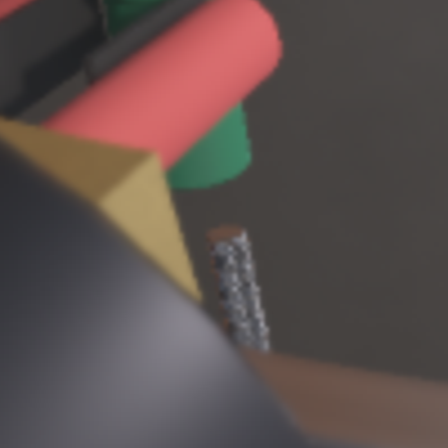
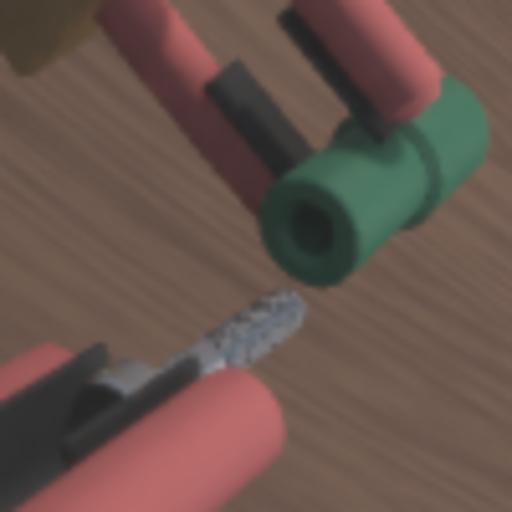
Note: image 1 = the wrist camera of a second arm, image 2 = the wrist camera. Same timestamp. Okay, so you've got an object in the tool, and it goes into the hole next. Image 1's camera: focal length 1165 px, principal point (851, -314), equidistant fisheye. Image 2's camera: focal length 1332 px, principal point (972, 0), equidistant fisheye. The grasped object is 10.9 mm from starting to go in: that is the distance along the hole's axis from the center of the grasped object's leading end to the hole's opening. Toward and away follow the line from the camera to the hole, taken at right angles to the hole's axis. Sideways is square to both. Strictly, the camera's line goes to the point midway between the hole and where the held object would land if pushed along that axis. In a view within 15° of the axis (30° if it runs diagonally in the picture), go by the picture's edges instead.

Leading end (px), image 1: (226, 233)
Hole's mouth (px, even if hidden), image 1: (192, 165)
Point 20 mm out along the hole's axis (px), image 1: (226, 318)
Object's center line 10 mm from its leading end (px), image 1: (241, 308)
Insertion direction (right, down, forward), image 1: [-0.02, -1.00, -0.04]
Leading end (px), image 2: (286, 309)
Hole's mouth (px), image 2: (307, 234)
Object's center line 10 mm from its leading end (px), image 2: (239, 341)
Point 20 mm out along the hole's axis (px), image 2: (221, 307)
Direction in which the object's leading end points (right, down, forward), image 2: [0.02, -0.12, 0.99]
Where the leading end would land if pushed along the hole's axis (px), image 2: (329, 269)
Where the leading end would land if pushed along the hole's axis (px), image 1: (209, 148)
